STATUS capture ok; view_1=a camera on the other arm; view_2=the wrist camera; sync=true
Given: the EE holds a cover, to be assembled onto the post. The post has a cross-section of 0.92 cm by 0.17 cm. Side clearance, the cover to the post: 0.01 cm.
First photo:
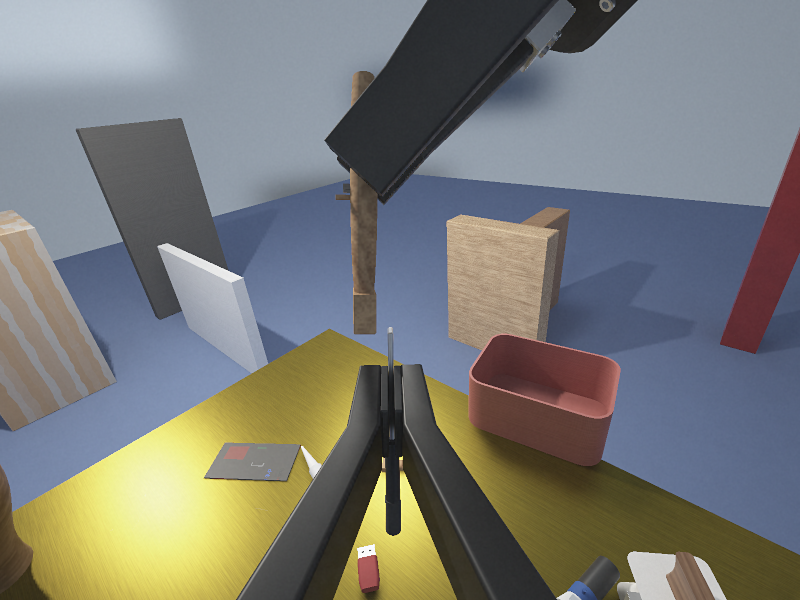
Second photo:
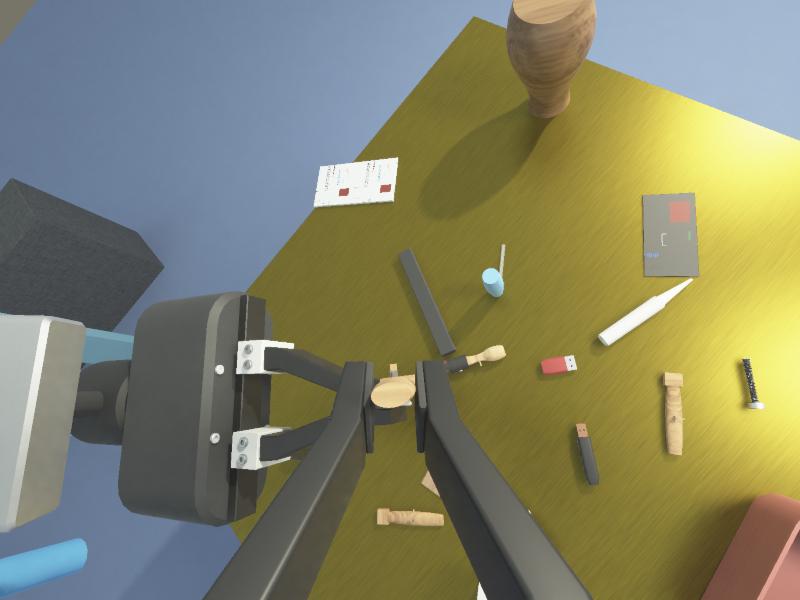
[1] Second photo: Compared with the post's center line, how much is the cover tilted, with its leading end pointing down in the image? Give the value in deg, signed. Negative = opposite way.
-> -1
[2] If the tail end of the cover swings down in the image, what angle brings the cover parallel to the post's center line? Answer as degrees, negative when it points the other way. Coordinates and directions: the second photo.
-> -1
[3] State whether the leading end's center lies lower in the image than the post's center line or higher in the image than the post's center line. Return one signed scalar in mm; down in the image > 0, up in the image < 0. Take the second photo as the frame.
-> -8
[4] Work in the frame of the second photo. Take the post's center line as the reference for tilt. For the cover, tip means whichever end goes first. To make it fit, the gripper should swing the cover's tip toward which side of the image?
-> Left
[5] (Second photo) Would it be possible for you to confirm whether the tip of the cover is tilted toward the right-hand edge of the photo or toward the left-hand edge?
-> It is tilted toward the right-hand edge.
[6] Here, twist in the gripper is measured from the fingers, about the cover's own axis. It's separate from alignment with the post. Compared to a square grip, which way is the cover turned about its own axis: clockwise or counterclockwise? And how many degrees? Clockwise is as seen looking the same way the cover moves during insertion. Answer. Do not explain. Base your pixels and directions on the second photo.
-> Counterclockwise, 6°
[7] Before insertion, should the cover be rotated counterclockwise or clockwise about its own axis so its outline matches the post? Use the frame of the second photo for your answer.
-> Clockwise
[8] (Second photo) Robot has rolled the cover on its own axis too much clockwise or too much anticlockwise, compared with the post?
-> anticlockwise
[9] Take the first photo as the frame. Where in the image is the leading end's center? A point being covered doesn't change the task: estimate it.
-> [364, 328]
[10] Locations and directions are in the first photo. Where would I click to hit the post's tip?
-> [390, 329]
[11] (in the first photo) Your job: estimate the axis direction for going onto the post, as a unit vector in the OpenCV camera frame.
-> [0.01, 0.99, 0.13]
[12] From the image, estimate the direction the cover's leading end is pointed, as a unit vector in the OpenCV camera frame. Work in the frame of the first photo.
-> [-0.01, 0.98, 0.18]
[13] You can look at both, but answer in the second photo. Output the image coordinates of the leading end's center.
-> [399, 384]
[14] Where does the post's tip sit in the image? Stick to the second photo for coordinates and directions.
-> [400, 403]
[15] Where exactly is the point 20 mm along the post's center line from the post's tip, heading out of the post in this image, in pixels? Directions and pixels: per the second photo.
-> [402, 406]
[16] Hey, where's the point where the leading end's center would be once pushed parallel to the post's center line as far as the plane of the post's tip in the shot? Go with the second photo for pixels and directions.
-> [399, 384]
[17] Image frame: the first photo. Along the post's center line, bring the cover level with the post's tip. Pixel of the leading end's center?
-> [364, 330]
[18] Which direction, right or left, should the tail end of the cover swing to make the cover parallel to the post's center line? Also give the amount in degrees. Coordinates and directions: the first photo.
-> Left, 1°
